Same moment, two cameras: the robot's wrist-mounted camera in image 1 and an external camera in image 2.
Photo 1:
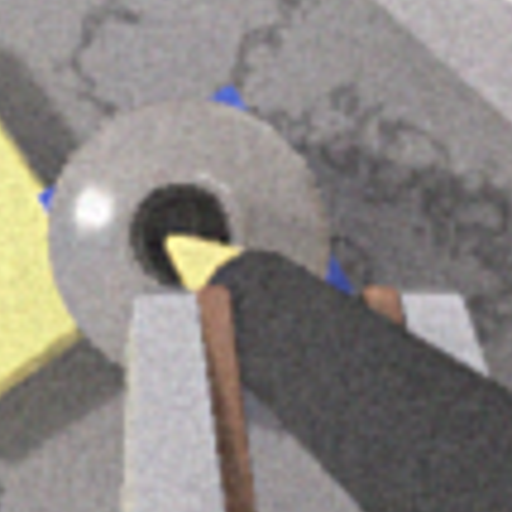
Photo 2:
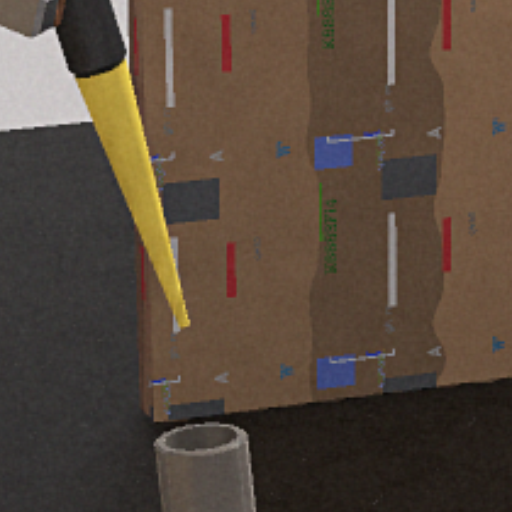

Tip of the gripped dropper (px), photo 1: (175,243)
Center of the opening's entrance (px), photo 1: (181,235)
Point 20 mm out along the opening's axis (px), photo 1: (178,233)
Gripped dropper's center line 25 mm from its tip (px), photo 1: (221,280)
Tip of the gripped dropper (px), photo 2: (184,325)
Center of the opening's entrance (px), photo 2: (200,437)
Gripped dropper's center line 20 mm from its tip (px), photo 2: (142,197)
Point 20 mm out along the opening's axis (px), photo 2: (185,304)
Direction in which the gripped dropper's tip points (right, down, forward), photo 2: [0.32, 0.91, 0.27]
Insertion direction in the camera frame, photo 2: [0.13, 0.96, 0.25]
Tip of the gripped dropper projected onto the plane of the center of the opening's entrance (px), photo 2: (196,436)
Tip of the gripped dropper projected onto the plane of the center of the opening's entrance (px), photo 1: (178,244)
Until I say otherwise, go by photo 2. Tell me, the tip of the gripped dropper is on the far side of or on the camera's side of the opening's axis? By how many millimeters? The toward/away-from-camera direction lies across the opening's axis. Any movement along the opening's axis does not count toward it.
1 mm to the far side
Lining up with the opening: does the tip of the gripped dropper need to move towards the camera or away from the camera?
Towards
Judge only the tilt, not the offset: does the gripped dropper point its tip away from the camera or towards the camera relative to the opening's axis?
Away
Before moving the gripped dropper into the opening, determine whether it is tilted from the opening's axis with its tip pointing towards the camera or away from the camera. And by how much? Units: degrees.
3° away
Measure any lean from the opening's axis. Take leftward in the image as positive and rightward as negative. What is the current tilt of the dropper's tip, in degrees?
-11°
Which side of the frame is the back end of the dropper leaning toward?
Left
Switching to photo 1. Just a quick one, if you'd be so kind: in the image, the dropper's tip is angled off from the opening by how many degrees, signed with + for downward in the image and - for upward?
-7°
